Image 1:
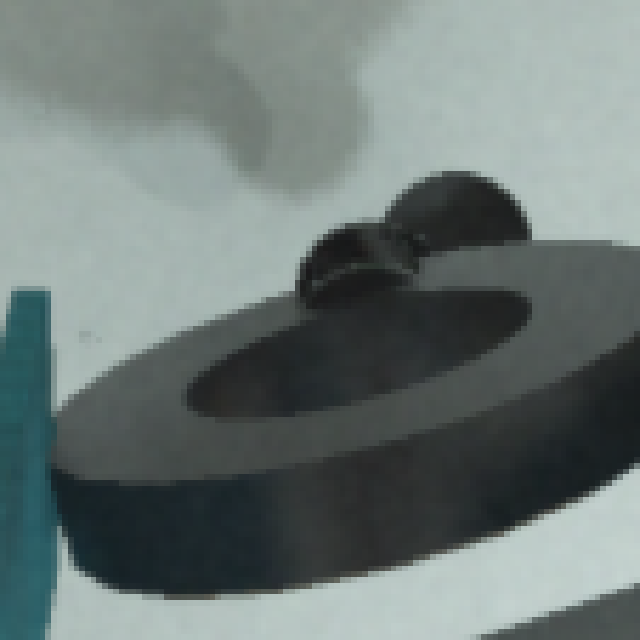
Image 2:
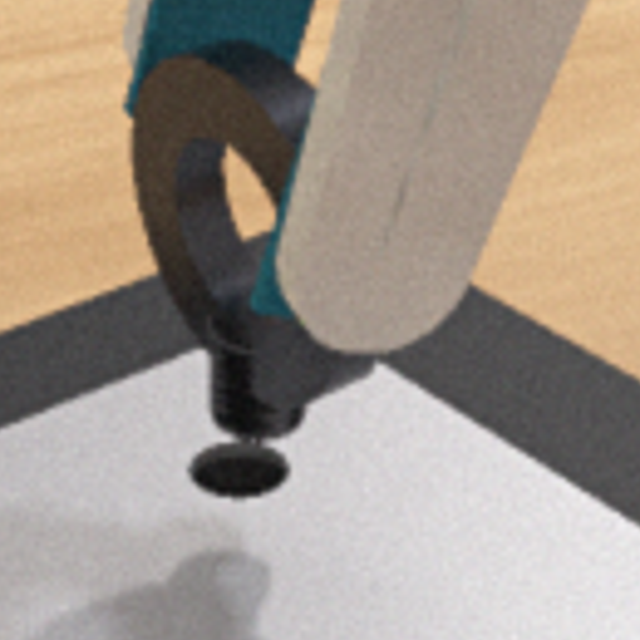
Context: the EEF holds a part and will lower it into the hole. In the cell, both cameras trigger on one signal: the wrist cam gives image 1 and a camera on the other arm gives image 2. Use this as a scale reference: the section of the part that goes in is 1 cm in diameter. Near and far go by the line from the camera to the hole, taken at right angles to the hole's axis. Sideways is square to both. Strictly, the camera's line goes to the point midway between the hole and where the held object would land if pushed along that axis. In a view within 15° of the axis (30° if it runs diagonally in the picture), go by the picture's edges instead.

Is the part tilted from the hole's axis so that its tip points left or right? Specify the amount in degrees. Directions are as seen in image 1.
right, 5°
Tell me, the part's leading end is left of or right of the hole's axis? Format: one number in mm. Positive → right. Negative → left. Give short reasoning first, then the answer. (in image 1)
Tip at (371, 297), hole at (454, 251)
Gap along the axis ≈ 11.0 mm
Pushed straight in, it lands at (354, 251)
Its miss has a component of 91.5 px left
Scale that way ≈ 15.22 px/mm
Offset = 91.5 / 15.22 = 6.0 mm
So: -6.0
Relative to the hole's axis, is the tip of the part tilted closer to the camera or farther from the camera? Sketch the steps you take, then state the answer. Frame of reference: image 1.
Tip at (371, 297)
30 mm back along its center line: (372, 444)
If it were straight, that would be at (432, 457)
The difference has a component of 36.8 px closer to the camera
At about 19.16 px/mm, that's 36.8 / 19.16 = 1.9 mm
Its tail end leans asin(1.9 / 30) = 4° that way, so its tip points farther from the camera
So: farther
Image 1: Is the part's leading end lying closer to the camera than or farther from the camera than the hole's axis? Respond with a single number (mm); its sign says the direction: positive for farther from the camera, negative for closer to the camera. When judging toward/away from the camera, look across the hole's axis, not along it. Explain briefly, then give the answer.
Image 1: tip at (371, 297), hole at (454, 251)
Image 2: tip at (258, 413), hole at (239, 469)
Let g be the gap along the axis, d the offset away from image 1's camera, and s the offset to the right in image 1
s ≈ -6.0 mm
In image 1 it looks 0.0 mm out along the axis: 0.28 g + 0.96 d + 0.05 s = 0.0
In image 2 it looks 5.6 mm out along the axis: 0.83 g + 0.39 d + 0.4 s = 5.6
Solving: g = 11.0 mm, d = -2.9 mm
So: -2.9
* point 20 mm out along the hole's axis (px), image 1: (499, 339)
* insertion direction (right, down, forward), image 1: [-0.10, -0.04, 0.99]
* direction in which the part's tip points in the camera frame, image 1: [0.00, -0.01, 1.00]
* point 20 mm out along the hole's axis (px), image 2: (234, 303)
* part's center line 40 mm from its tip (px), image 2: (255, 69)
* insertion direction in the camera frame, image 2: [0.05, 0.90, 0.42]
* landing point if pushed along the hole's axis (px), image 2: (260, 504)
